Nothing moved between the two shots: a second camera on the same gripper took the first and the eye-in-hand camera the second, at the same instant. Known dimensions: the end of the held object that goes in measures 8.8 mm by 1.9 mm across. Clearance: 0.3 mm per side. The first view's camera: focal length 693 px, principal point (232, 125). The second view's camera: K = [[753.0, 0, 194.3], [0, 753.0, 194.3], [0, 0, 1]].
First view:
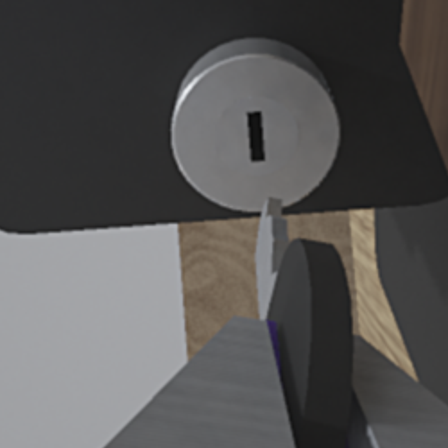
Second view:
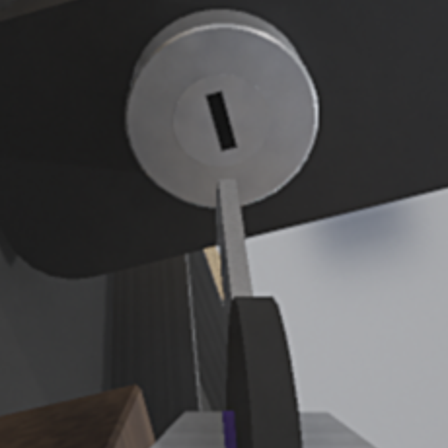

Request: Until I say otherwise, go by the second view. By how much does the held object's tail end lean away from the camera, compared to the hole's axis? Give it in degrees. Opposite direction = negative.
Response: 7
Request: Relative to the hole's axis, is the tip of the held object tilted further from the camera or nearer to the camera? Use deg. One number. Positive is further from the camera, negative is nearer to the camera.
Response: -7
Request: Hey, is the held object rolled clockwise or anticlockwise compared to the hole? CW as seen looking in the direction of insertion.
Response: clockwise
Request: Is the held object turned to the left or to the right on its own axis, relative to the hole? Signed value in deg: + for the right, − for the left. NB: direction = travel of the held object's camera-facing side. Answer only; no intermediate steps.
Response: 16
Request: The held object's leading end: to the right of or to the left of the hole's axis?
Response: left
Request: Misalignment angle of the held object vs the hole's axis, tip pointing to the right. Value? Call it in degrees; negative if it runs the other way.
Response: -1
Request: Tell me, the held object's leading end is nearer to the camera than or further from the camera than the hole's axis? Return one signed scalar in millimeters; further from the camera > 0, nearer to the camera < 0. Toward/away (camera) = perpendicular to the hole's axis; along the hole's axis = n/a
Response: 0
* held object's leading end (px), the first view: (268, 218)
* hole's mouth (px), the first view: (256, 136)
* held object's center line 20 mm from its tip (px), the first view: (276, 288)
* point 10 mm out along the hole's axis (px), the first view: (258, 160)
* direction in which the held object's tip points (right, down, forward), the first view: [0.00, -0.24, 0.97]
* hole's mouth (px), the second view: (221, 121)
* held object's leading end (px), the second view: (224, 199)
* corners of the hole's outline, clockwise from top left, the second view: (205, 95), (221, 90), (237, 147), (221, 151)
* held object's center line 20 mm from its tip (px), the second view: (237, 308)
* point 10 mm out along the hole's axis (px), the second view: (224, 144)
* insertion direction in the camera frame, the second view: [-0.01, -0.41, 0.91]
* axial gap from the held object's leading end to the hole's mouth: 29 mm
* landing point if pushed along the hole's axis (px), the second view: (216, 120)
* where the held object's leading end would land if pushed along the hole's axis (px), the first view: (260, 138)
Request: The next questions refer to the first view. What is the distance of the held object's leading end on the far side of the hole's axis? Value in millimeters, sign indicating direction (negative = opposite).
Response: 0
